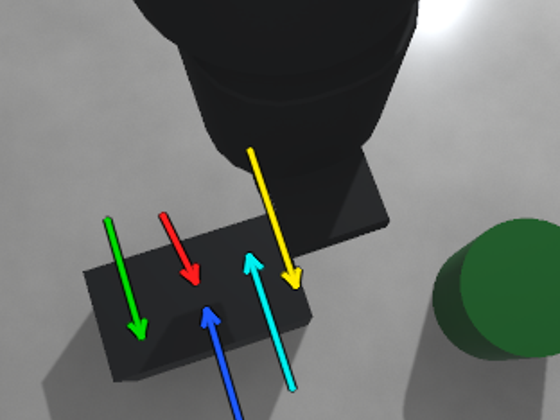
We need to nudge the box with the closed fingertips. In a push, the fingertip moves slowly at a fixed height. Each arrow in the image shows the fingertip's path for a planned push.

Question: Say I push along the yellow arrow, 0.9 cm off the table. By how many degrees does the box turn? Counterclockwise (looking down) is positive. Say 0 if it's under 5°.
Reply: -38

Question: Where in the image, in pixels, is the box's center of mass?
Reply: [202, 300]

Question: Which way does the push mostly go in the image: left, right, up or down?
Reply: down

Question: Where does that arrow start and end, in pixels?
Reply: From [250, 150] to [295, 286]
